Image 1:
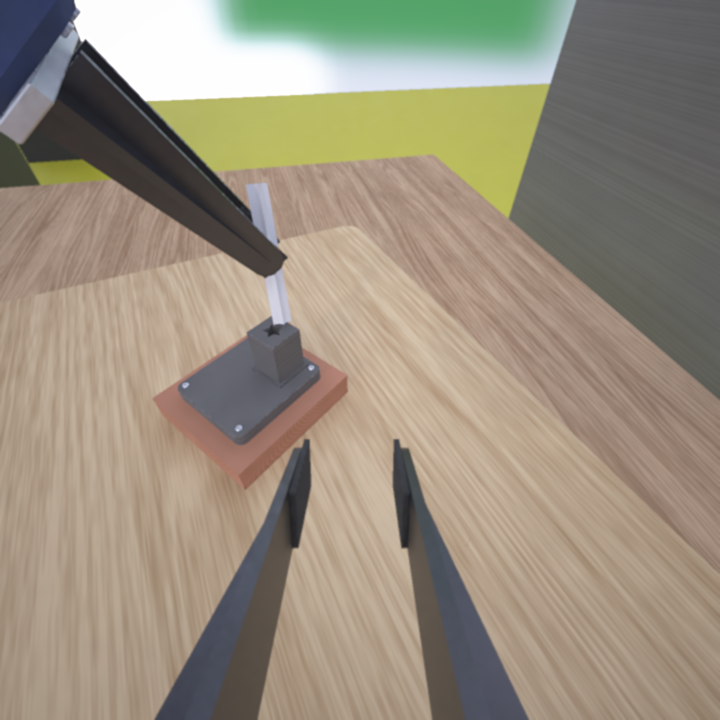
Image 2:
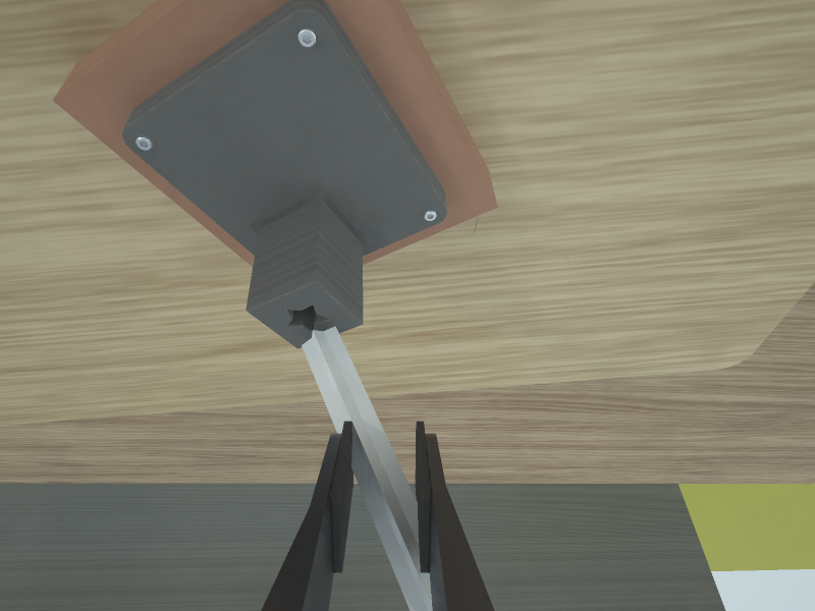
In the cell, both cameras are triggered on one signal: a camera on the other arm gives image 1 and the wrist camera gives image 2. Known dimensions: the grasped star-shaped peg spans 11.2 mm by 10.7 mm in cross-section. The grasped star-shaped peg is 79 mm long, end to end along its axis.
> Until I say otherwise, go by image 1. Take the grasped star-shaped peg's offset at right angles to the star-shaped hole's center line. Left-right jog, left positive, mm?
6.4 mm
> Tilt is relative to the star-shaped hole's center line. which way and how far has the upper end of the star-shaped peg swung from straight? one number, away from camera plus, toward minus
+22°
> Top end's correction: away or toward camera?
toward
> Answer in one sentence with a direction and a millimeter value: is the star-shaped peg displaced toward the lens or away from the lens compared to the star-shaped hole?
It is displaced 4.4 mm away from the lens.
